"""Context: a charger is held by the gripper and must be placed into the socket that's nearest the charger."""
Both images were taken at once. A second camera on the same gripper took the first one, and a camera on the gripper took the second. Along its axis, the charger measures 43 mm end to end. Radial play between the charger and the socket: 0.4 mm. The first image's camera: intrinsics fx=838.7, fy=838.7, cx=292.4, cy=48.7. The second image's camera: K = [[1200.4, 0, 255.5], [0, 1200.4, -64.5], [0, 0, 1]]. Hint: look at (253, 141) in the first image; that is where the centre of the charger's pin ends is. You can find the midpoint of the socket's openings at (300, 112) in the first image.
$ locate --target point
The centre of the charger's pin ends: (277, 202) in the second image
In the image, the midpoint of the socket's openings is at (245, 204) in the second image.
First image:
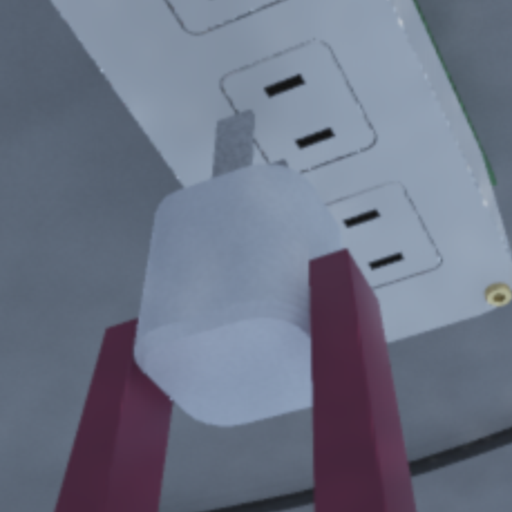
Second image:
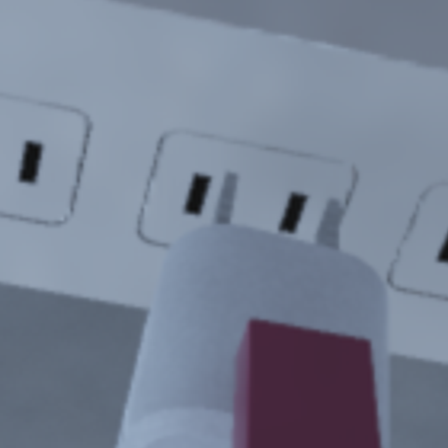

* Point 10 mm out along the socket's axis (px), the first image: (300, 148)
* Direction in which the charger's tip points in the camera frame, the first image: [-0.01, -0.61, 0.79]
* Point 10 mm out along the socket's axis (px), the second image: (243, 262)
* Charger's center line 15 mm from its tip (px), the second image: (266, 294)
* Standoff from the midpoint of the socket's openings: 6.8 mm
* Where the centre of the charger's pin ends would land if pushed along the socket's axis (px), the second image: (278, 164)
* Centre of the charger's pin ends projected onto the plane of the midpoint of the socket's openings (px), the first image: (254, 117)
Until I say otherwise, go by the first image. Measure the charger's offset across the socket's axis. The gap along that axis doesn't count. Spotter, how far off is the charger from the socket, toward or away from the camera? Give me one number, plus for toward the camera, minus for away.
-1.3 mm
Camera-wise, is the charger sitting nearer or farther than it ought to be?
farther
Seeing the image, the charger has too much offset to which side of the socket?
The left
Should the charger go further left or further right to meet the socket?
right
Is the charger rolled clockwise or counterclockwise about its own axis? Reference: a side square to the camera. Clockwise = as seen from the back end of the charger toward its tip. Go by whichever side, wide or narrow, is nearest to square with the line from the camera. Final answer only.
Counterclockwise
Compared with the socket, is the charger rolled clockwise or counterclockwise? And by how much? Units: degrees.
0°
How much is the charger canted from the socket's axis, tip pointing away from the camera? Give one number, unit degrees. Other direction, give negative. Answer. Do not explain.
-5
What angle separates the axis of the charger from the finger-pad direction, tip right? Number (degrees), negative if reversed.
2
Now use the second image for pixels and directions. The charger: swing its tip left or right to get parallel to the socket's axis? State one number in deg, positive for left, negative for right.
4
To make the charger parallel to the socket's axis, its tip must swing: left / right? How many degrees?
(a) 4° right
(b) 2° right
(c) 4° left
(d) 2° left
c
